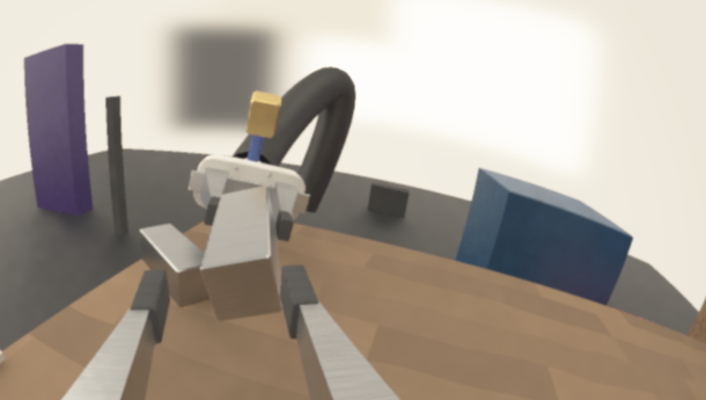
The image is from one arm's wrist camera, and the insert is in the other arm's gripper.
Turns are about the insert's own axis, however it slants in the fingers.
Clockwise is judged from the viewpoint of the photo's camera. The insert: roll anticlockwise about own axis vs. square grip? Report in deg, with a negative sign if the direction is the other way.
25
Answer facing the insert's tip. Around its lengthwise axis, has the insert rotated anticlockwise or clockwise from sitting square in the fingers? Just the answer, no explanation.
Anticlockwise
